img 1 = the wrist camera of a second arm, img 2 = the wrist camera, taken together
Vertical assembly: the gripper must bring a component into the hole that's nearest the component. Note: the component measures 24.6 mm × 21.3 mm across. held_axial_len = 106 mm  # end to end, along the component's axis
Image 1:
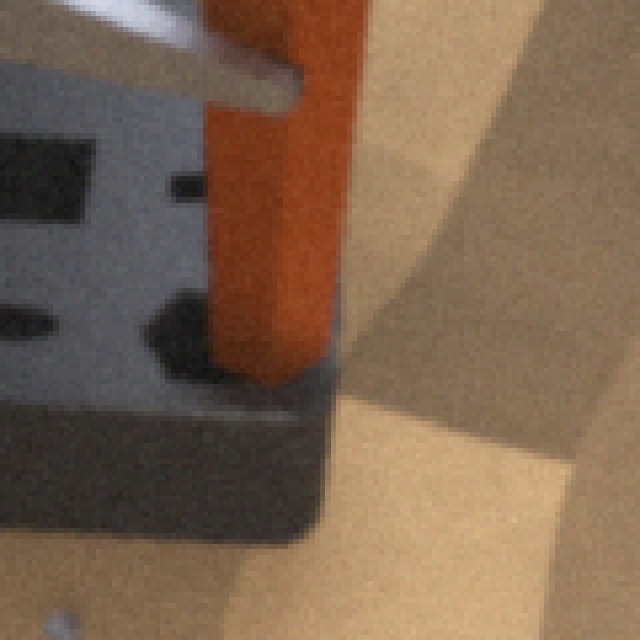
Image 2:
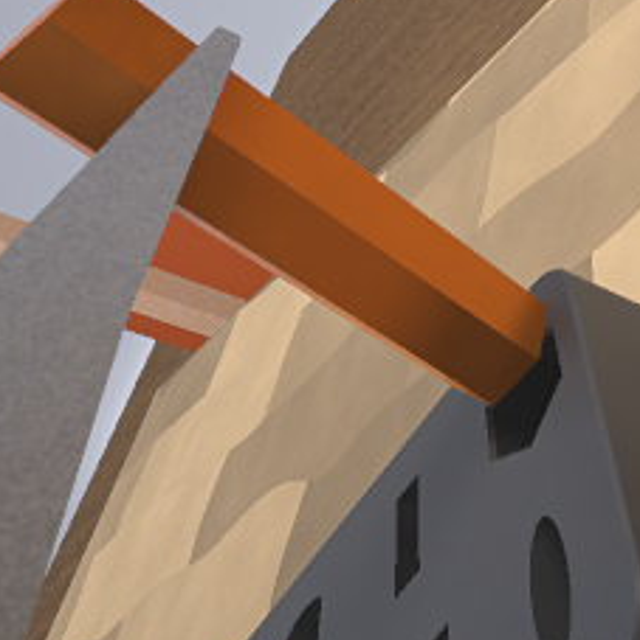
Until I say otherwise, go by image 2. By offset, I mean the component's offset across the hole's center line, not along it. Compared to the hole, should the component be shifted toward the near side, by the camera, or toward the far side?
Toward the near side, 8.6 mm.

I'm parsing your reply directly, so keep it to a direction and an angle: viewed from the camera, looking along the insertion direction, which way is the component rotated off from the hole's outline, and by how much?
clockwise 22°

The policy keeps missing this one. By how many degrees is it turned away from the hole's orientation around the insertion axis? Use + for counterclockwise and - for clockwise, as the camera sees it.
-22°

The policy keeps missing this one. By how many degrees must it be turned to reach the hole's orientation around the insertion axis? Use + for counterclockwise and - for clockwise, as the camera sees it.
22°

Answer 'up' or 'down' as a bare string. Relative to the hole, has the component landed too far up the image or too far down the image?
up

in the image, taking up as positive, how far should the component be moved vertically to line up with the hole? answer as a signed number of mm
-6.5 mm

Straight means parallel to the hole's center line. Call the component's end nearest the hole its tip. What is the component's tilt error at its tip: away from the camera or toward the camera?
The tip is off by 8° away from the camera.

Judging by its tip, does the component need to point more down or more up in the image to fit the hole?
up

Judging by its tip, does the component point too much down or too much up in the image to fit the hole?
down
